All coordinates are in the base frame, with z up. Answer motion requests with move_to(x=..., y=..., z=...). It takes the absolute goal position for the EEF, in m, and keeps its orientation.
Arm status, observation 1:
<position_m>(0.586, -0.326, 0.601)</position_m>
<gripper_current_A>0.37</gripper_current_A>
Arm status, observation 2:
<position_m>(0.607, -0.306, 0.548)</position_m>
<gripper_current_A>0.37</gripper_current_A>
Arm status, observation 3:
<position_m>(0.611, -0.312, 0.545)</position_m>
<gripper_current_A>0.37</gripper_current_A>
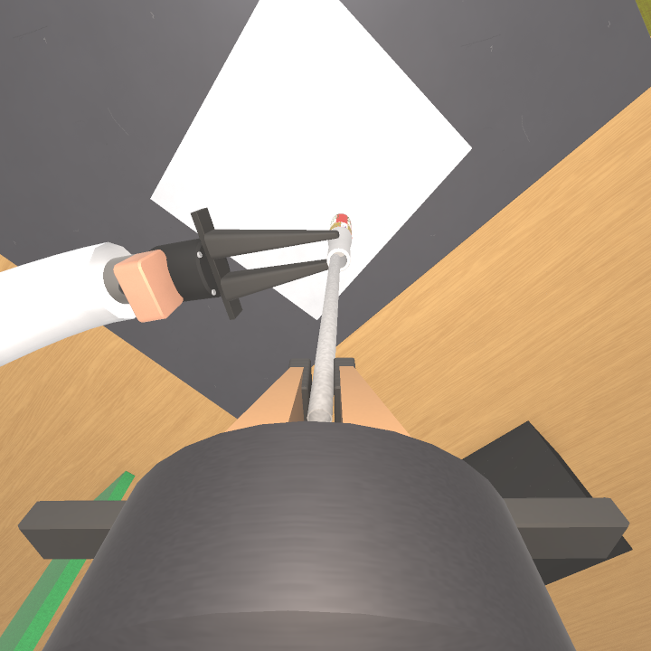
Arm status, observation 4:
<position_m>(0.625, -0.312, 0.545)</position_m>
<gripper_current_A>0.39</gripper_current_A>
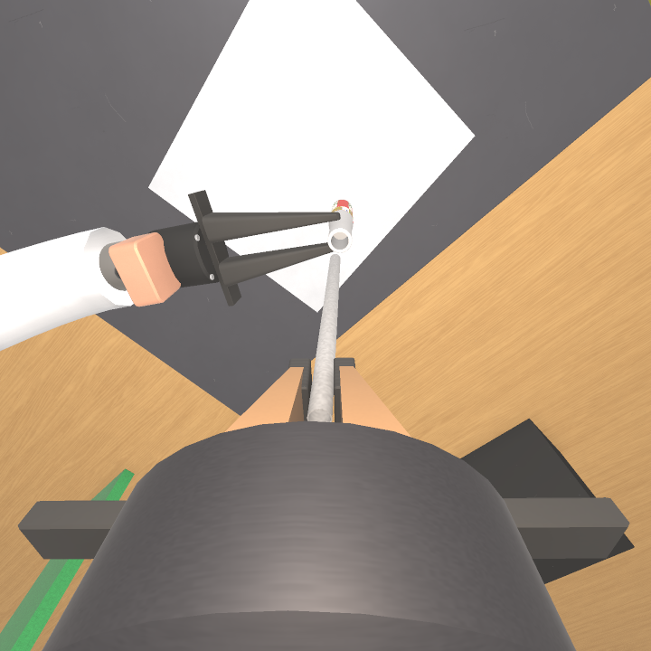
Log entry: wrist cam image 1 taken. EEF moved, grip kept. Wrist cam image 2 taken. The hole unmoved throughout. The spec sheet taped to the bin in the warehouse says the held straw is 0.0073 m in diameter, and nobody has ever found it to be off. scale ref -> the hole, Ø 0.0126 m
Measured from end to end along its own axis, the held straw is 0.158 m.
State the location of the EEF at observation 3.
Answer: (0.611, -0.312, 0.545)
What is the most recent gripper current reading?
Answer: 0.39 A
